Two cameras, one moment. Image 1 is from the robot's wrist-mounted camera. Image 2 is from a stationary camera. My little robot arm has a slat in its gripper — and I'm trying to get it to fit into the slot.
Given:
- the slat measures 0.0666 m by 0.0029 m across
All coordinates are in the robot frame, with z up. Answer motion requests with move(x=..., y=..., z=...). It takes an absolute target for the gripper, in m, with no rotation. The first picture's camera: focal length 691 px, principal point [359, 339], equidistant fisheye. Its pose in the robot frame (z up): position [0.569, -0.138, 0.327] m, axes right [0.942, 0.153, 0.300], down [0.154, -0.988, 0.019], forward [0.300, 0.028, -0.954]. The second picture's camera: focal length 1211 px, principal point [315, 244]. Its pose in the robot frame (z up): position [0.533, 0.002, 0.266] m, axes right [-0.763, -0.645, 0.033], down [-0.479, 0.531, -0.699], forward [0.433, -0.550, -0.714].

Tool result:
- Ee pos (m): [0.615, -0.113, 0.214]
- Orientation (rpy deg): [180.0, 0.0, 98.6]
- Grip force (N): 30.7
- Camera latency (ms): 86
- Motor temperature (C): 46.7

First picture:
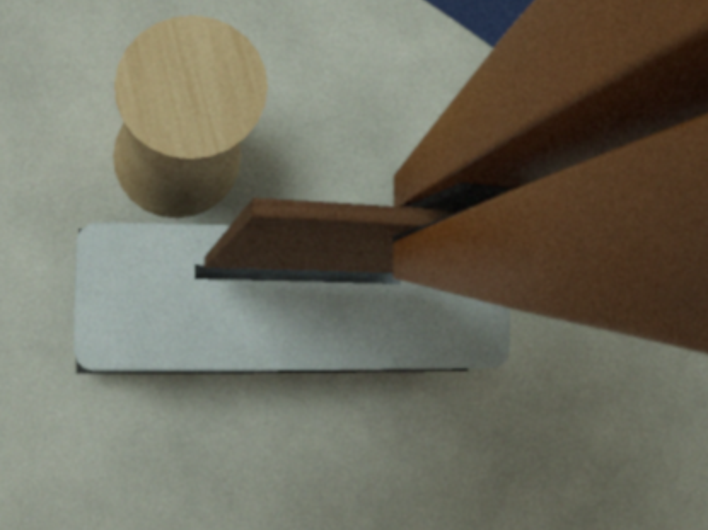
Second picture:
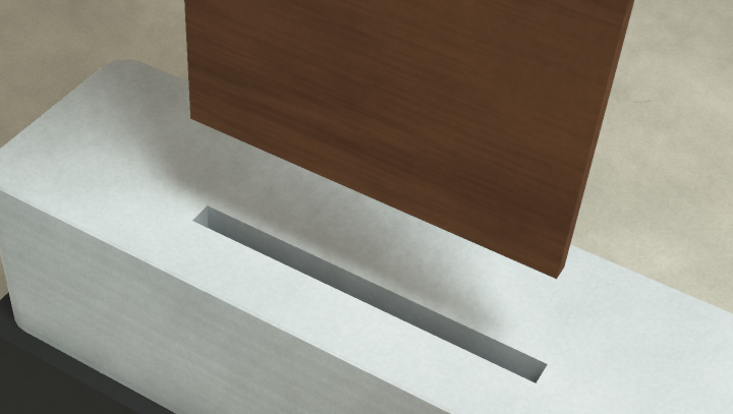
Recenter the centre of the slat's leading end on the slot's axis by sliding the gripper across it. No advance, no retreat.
move(x=0.615, y=-0.114, z=0.214)

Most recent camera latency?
86 ms
